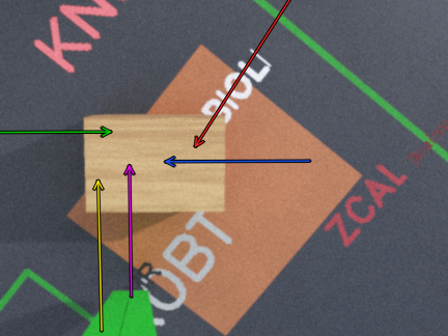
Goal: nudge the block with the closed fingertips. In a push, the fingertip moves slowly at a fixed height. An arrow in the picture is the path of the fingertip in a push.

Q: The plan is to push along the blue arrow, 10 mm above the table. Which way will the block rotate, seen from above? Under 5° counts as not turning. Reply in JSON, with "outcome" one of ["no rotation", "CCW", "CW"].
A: {"outcome": "no rotation"}
